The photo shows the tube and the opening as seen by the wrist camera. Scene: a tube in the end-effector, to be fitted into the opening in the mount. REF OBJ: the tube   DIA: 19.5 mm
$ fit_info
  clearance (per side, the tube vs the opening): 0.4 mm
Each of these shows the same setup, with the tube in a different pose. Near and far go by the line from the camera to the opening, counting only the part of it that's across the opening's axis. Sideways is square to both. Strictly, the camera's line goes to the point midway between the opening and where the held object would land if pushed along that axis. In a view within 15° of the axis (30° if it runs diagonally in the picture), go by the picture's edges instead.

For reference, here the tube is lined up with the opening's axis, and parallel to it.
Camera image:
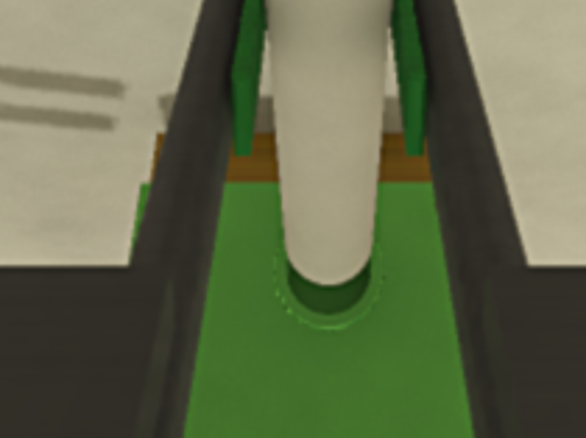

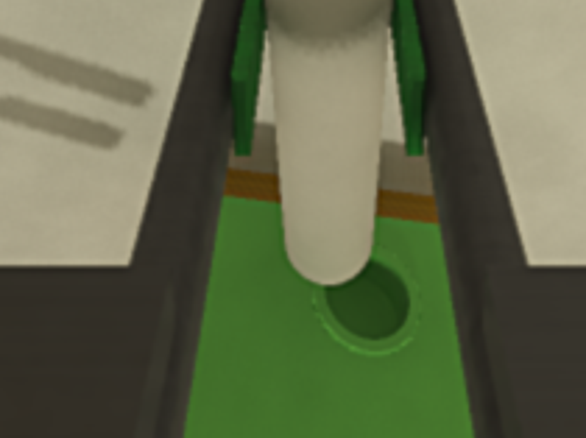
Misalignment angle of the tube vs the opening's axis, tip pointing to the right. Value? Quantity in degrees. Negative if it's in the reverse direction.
+8
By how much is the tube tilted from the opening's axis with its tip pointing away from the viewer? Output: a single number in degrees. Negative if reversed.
+17
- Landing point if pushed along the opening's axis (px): (314, 271)
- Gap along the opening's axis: 13.4 mm

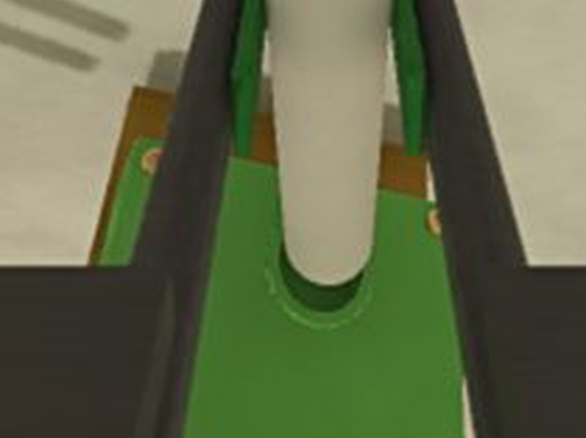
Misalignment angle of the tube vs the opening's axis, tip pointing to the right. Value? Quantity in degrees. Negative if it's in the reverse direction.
+18
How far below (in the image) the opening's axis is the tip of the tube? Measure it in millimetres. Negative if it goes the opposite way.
-1.7
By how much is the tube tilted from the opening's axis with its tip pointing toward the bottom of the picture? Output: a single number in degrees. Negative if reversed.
+1
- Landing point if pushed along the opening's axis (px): (313, 254)
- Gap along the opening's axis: 11.1 mm

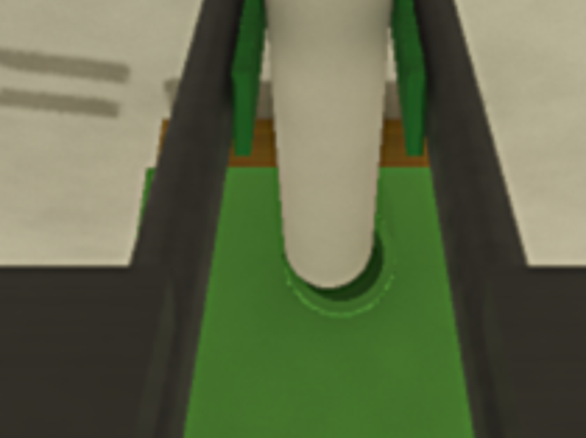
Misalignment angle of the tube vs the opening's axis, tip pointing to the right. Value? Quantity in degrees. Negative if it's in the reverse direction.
0
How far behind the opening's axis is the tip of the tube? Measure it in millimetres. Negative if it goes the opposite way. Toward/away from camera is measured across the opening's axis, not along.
-0.8
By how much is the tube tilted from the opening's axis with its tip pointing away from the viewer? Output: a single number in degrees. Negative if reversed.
0
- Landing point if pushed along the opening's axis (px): (328, 256)
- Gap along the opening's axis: 9.6 mm

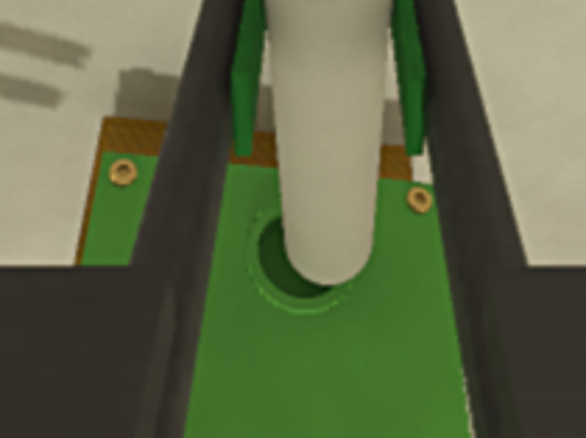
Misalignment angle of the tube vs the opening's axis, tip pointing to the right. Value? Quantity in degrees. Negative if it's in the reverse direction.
+9
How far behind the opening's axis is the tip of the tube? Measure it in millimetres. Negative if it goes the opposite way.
+1.9
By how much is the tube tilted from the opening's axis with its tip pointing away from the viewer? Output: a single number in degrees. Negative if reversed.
+11
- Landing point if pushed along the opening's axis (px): (321, 252)
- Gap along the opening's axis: 7.0 mm
